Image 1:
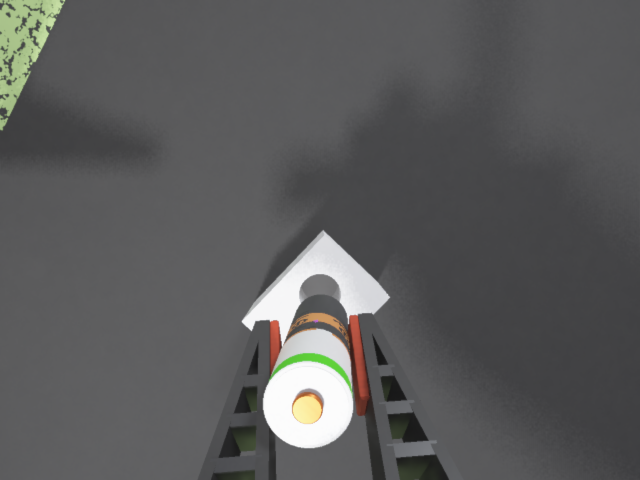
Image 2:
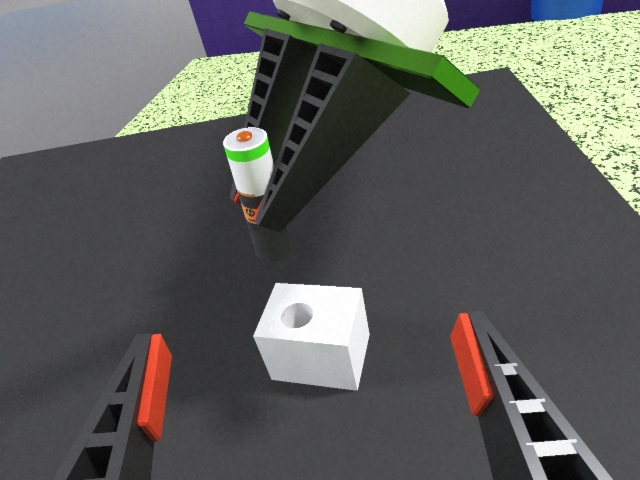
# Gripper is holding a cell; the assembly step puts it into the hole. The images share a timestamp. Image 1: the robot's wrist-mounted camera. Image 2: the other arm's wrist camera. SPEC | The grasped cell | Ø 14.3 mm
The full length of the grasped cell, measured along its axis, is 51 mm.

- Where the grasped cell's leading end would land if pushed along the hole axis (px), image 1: (319,292)
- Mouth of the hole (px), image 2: (296,315)
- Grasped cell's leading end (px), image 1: (321,320)
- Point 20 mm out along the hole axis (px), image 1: (320,307)
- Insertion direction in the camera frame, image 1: [-0.01, -0.06, 1.00]
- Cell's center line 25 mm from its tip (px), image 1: (316,352)
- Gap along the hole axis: 40 mm
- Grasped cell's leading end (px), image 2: (274,249)

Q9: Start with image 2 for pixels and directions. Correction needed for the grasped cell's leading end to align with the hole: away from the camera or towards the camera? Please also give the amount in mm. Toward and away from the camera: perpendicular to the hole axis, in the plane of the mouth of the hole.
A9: 0 mm
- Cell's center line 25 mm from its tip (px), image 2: (260,199)
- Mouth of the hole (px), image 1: (319,294)
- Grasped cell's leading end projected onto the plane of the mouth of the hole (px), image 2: (295,316)

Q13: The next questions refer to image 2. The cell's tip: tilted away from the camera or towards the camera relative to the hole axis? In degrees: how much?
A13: 3 deg away

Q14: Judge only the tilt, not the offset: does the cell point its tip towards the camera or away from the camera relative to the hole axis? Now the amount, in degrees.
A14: 3 deg away
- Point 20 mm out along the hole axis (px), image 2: (287,284)
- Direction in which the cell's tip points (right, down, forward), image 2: [0.12, 0.73, 0.67]
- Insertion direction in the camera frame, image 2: [0.17, 0.75, 0.64]
